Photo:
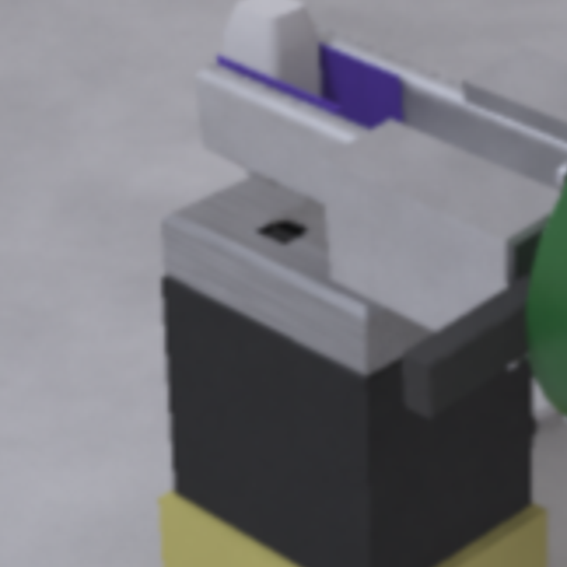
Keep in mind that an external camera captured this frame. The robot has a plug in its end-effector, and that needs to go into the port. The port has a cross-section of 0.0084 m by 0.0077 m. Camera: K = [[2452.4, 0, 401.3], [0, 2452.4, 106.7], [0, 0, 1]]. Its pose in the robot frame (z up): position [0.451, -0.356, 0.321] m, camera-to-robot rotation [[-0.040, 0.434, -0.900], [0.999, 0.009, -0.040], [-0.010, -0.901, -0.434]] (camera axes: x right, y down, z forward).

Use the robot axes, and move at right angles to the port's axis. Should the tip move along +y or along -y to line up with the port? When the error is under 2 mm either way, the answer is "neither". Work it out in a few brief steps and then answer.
Move right ≈ 1.3 mm, along [-0.10, 0.99, 0.00]
Move to the far side ≈ -1.6 mm, along [-0.99, -0.10, 0.00]
y: 1.3 × 0.99 + -1.6 × -0.1 = 1.4 mm
Answer: neither
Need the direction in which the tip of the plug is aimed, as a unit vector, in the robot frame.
[0.00, -0.01, -1.00]
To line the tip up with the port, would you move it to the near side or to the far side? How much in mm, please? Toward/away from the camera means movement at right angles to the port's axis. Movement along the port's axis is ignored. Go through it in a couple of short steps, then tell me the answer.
Tip at (274, 174), port at (283, 231)
Gap along the axis ≈ 11.2 mm
Pushed straight in, it lands at (276, 227)
Its miss has a component of 4.0 px to the far side
Scale that way ≈ 2.52 px/mm
Offset = 4.0 / 2.52 = 1.6 mm
Answer: Near side, 1.6 mm
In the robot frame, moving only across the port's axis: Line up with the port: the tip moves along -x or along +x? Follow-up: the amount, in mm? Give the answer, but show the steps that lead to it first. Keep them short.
Move right ≈ 1.3 mm, along [-0.10, 0.99, 0.00]
Move to the far side ≈ -1.6 mm, along [-0.99, -0.10, 0.00]
x: 1.3 × -0.1 + -1.6 × -0.99 = 1.5 mm
Answer: +x, 1.5 mm
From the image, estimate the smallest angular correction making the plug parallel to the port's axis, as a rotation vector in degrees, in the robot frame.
[0, 0, 0]
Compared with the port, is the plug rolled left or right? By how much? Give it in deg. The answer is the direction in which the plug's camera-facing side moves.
Hard to tell from this view: probably between 35 degrees left and 4 degrees right. I'd look again from closer, or from another side.
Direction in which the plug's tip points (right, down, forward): [0.00, 0.90, 0.43]
